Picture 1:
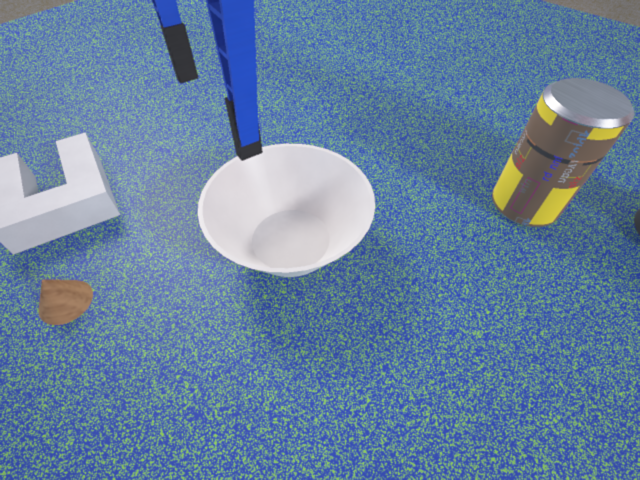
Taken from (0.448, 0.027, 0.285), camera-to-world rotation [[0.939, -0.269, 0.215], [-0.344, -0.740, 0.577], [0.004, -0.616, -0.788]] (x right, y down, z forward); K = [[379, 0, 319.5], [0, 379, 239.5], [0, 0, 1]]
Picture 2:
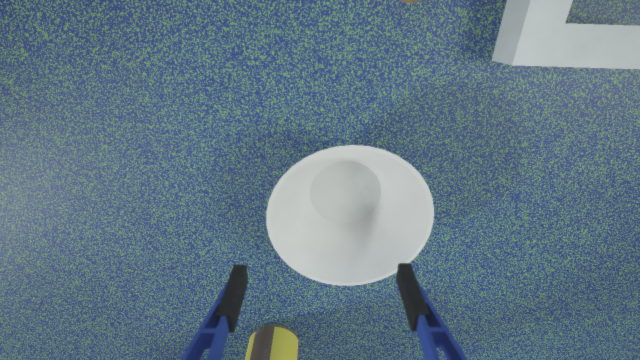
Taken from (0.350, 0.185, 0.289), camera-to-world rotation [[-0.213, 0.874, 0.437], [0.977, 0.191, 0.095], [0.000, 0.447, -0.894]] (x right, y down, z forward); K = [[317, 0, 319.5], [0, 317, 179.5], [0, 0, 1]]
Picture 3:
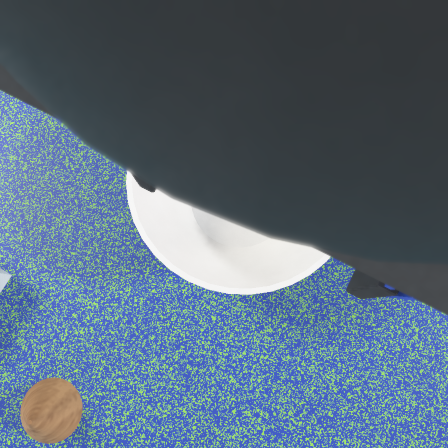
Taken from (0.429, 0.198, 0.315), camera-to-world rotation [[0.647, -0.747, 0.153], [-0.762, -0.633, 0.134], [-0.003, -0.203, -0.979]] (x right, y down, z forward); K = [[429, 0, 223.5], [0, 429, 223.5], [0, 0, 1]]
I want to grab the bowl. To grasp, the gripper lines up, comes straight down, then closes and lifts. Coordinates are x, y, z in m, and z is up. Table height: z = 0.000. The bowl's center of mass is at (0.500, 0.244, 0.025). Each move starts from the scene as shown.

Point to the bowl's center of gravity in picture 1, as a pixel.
(289, 224)

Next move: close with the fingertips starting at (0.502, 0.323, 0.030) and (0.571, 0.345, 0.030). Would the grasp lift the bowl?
No.

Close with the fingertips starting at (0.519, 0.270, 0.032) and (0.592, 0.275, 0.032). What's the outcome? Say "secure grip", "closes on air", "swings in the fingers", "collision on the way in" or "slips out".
swings in the fingers
